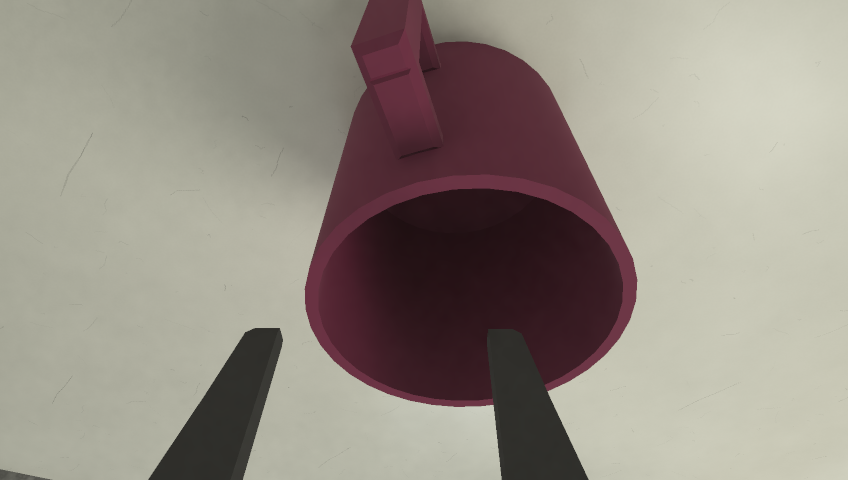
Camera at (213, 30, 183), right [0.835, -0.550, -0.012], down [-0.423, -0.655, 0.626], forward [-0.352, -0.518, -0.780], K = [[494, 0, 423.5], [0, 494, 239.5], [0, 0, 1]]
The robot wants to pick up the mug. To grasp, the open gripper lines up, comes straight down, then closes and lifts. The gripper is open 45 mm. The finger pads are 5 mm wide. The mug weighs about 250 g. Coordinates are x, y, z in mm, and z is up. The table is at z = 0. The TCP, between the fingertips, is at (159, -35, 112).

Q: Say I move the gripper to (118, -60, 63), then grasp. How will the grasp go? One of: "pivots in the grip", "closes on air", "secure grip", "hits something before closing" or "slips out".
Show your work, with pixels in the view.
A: Open fingertips: (277, 308) and (405, 308)
Their height above the table: 63 mm
Way in: clear.
The fingers overlap it by 28 mm from their tips.
Width at the pads: 6 mm
Once gripped, the pads press on it head-on.
Weight: about 250 g
Center of mass: (455, 189), 45 mm horizontally from the middle of where it's gripped
The pads can hold that.
Answer: secure grip

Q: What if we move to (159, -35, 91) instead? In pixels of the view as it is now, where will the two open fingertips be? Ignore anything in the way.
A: (301, 269) and (480, 269)

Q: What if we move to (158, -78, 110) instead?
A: (392, 419) and (561, 420)
